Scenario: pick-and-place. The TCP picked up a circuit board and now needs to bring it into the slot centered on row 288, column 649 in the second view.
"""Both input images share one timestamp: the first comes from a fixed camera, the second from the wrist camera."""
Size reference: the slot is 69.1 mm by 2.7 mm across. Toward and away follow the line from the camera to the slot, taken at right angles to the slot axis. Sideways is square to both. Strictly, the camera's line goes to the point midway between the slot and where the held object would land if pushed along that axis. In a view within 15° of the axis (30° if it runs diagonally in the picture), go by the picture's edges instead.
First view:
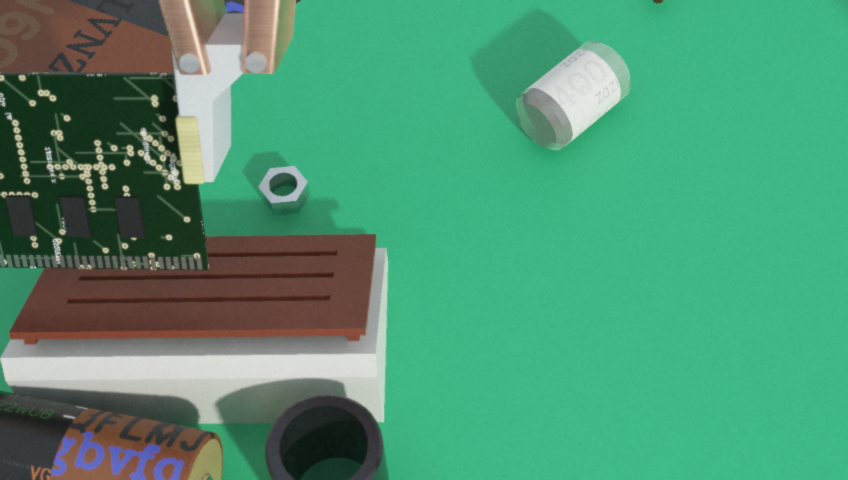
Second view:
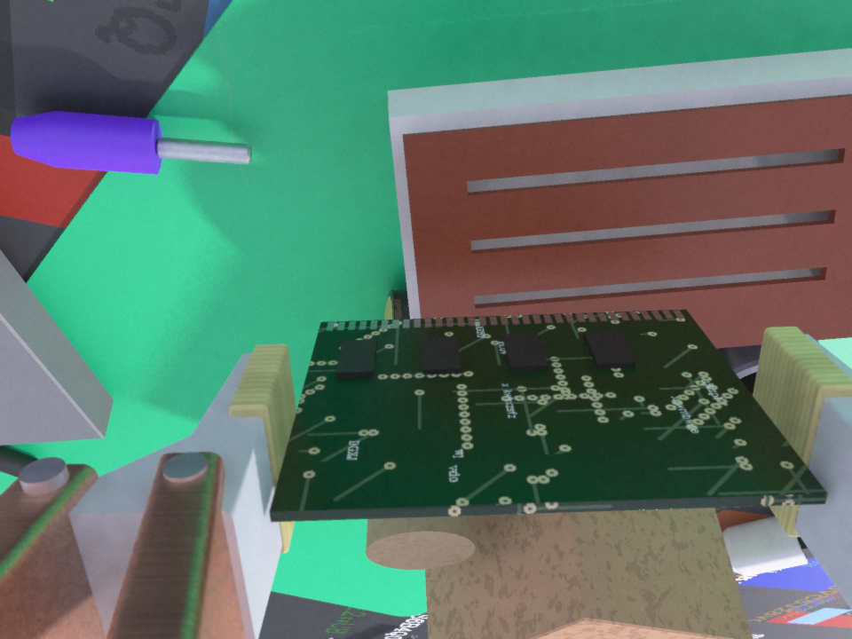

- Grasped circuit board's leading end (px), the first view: (79, 267)
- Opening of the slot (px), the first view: (198, 299)
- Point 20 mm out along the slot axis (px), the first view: (189, 232)
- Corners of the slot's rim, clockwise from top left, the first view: (69, 298), (329, 294), (328, 300), (66, 303)
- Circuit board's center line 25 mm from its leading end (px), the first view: (63, 181)
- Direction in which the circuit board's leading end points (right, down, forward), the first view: [0.03, 0.87, 0.49]
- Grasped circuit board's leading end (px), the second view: (503, 319)
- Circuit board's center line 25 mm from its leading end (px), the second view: (519, 387)
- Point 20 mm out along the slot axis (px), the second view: (681, 333)
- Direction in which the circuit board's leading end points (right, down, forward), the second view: [-0.01, -0.43, 0.90]
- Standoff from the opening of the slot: 9.8 mm
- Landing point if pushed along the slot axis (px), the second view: (498, 297)
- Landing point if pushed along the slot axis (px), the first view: (85, 299)
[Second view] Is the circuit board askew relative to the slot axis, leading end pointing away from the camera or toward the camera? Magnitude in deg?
0.0 deg
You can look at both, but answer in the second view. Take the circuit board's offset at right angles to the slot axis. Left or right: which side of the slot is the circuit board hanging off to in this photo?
left
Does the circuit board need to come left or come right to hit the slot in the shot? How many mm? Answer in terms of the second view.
Right, 27.5 mm
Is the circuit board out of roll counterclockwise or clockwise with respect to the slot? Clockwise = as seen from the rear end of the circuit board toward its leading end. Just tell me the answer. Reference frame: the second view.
Clockwise
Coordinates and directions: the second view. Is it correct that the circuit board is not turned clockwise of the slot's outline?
No
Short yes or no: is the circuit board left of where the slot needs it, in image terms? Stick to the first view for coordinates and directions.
Yes
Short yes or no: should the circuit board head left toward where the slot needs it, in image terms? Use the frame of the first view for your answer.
No
